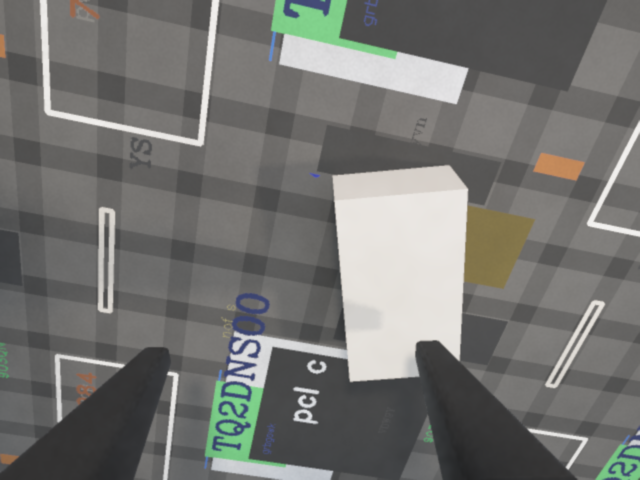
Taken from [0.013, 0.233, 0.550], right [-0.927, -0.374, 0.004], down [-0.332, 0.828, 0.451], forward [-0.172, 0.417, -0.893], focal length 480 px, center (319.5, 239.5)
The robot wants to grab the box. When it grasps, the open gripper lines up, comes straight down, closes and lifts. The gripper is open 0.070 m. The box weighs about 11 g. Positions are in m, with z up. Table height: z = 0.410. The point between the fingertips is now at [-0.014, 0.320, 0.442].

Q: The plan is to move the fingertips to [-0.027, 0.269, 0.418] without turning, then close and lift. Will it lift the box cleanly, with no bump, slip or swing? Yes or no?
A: Yes

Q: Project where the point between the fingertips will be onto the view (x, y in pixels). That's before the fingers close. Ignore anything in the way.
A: [399, 183]

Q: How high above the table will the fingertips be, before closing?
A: 0.008 m

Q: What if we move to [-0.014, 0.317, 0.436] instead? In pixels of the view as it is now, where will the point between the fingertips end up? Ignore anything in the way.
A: [297, 330]

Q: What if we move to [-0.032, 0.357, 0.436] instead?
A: [303, 438]

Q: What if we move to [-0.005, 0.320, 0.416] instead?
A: [271, 293]
